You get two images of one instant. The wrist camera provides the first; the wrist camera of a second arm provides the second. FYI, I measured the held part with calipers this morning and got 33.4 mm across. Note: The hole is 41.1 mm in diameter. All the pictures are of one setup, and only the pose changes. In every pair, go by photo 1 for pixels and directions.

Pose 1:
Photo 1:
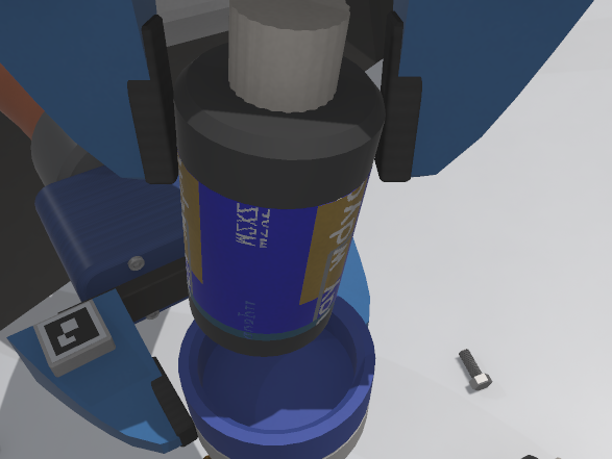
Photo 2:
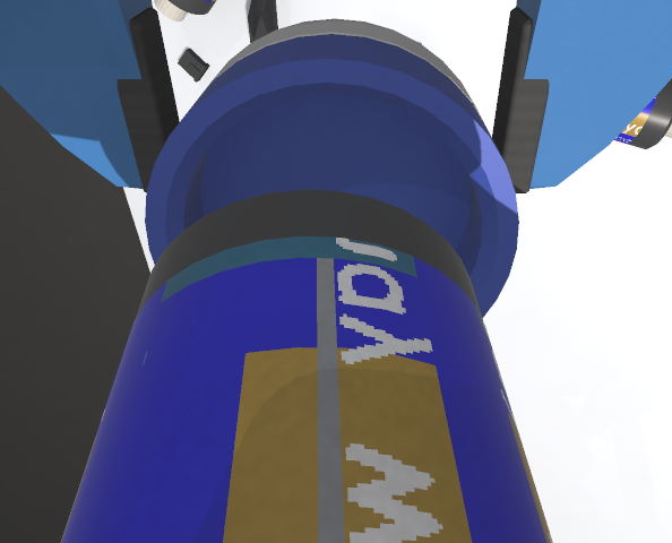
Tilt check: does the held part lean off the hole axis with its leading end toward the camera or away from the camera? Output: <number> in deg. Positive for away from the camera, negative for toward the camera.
4.4
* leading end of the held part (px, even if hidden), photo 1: [261, 298]

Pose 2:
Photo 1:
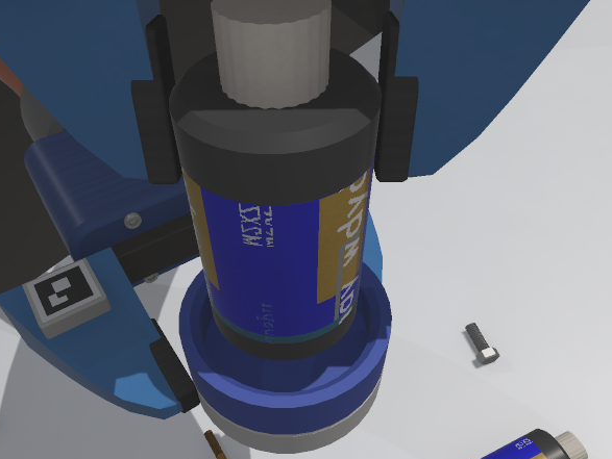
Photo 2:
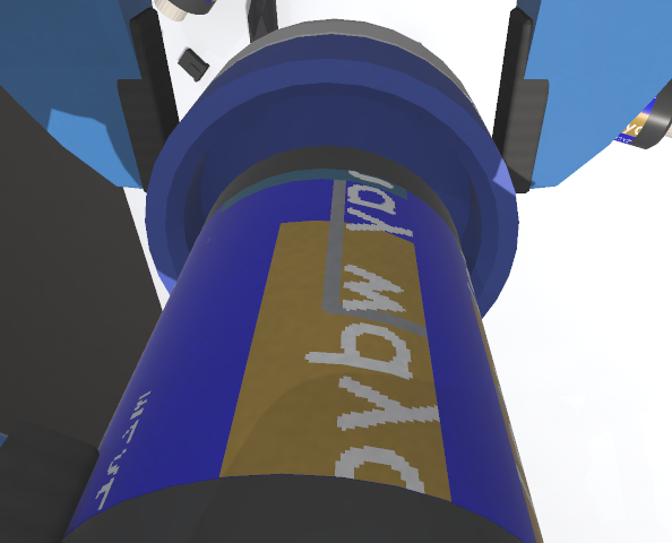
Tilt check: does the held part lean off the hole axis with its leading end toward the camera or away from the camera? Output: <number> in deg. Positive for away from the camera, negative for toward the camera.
0.0
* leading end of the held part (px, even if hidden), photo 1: [284, 303]

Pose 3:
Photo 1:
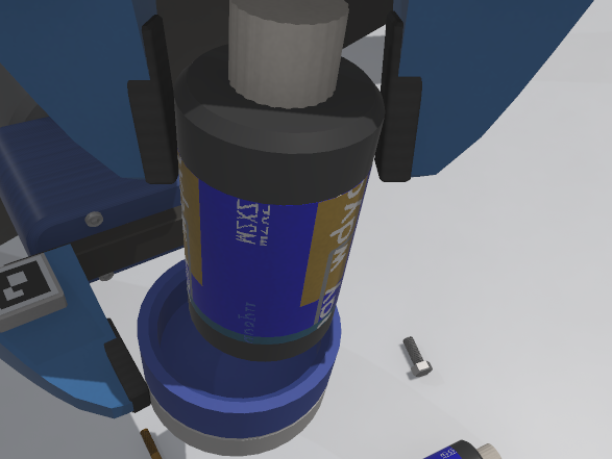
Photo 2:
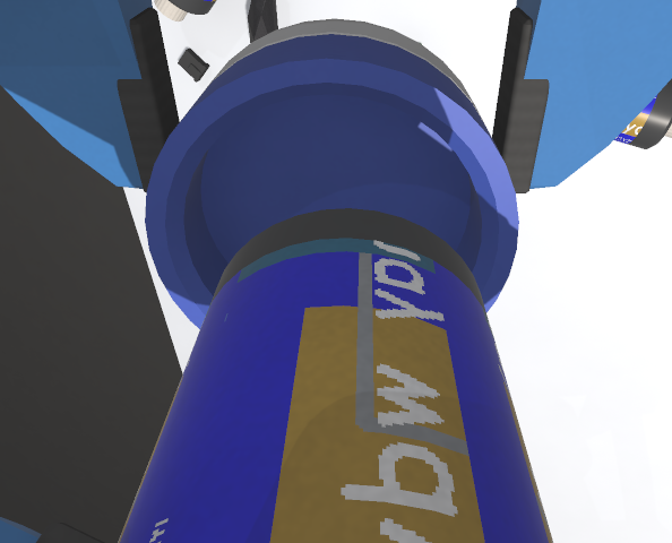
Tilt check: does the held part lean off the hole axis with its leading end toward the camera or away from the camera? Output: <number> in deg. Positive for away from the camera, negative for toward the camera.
-0.4
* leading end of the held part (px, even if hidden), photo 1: [261, 304]
